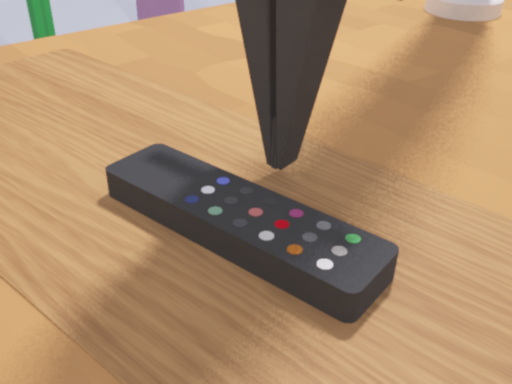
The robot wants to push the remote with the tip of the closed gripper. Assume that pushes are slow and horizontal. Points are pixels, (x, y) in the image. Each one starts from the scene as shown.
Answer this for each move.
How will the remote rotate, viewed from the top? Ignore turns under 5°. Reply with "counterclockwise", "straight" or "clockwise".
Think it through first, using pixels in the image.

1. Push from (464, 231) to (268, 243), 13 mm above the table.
Center of mass: (237, 217)
Looking along the push, its line passes 29 mm left of the center of mass.
Pushing on the left turns it clockwise.
Answer: clockwise

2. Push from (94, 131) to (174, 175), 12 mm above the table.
Center of mass: (237, 217)
Looking along the push, its line passes 1 mm left of the center of mass.
That leaves almost no lever to turn it.
Answer: straight

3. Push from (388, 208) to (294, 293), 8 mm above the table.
Center of mass: (237, 217)
Looking along the push, its line passes 55 mm left of the center of mass.
Pushing on the left turns it clockwise.
Answer: clockwise

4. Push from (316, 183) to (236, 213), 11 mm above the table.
Center of mass: (237, 217)
The line of the push goes through the center of mass.
That leaves almost no lever to turn it.
Answer: straight

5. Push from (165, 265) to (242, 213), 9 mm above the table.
Center of mass: (237, 217)
The line of the push goes through the center of mass.
That leaves almost no lever to turn it.
Answer: straight
